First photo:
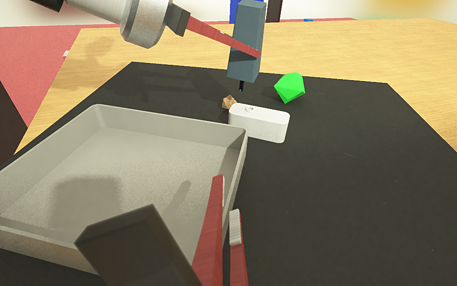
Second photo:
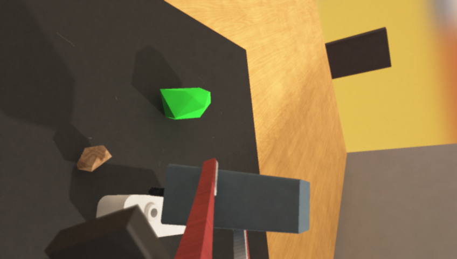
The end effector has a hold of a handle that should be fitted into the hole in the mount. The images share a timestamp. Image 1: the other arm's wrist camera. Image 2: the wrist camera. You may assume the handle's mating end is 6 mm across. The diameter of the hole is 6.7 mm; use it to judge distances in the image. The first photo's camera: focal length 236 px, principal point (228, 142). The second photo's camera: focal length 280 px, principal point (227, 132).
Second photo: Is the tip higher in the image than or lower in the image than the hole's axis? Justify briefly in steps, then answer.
Tip at (151, 191), hole at (154, 212)
Gap along the axis ≈ 13.5 mm
Pushed straight in, it lands at (136, 191)
Its miss has a component of 21.2 px up in the image
Scale that way ≈ 1.51 px/mm
Offset = 21.2 / 1.51 = 14.0 mm
So: higher

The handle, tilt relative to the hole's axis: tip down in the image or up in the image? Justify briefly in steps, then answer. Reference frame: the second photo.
Tip at (151, 191)
50 mm back along its center line: (219, 197)
If it were straight, that would be at (217, 189)
The difference has a component of 8.3 px down in the image
At about 1.84 px/mm, that's 8.3 / 1.84 = 4.5 mm
Its back end leans asin(4.5 / 50) = 5° that way, so its tip points up in the image
So: up

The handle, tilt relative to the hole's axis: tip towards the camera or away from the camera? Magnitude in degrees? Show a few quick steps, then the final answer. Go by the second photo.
If it were straight, the handle would be seen about 44° from end-on
It's seen about 48° from end-on
Its back end leans 48 - 44 = 4° away from the camera, so its tip points towards the camera
So: 4° towards

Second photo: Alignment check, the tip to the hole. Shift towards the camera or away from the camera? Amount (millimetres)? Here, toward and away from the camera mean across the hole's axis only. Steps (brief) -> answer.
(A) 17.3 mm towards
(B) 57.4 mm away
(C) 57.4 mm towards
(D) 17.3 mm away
The second photo: tip at (151, 191), hole at (154, 212)
The first photo: tip at (240, 91), hole at (250, 108)
Let g be the gap along the axis, d the offset away from the second photo's camera, and s the offset downward in the second photo
s ≈ -14.0 mm
In the second photo it looks -2.9 mm out along the axis: 0.71 g + 0.7 d + 0.03 s = -2.9
In the first photo it looks -14.4 mm across the axis (right is positive): 0.98 d - 0.18 s = -14.4
Solving: g = 13.5 mm, d = -17.3 mm
So: D
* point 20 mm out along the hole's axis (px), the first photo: (252, 93)
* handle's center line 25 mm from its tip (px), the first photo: (243, 72)
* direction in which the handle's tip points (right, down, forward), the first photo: [-0.08, 0.71, 0.70]
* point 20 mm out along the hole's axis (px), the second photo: (175, 213)
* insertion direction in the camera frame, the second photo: [-0.86, 0.13, 0.50]
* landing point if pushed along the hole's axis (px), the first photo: (240, 100)
